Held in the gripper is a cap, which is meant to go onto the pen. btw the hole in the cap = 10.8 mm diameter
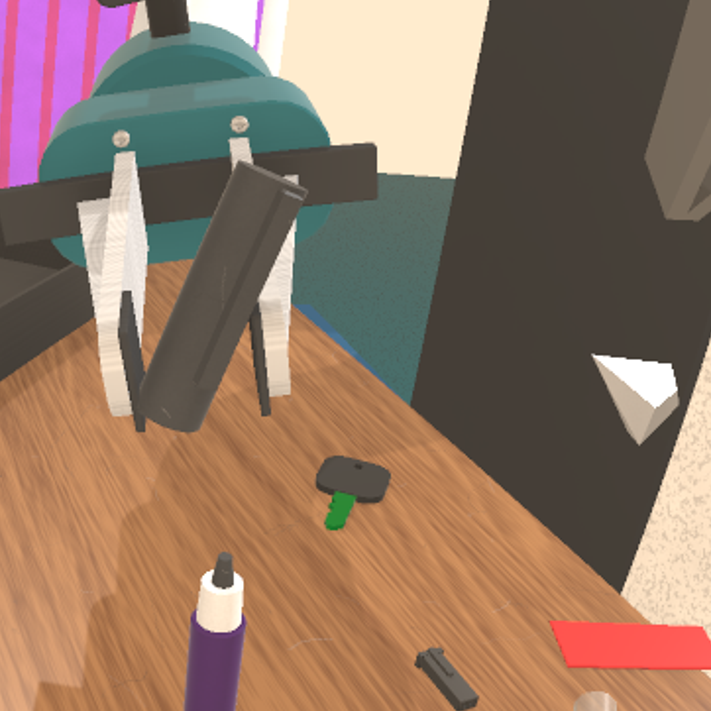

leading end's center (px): (166, 415)
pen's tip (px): (225, 556)
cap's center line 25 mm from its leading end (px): (216, 301)
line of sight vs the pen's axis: 54.5°
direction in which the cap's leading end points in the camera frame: [-0.42, 0.85, 0.33]
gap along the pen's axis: 29.9 mm
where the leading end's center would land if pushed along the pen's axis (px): (158, 539)
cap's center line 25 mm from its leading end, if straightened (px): (176, 296)
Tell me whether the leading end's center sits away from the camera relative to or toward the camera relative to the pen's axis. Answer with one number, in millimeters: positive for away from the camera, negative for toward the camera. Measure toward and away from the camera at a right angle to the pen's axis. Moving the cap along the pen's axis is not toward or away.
3.9
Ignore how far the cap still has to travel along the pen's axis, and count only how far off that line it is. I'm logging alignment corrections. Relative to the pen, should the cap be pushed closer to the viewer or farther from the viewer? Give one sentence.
It should be pushed closer to the viewer.
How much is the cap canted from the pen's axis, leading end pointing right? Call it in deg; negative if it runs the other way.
-17.4
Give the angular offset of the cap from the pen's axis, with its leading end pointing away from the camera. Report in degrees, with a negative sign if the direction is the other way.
-8.0
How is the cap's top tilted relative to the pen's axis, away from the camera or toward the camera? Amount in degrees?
away, 8.0°
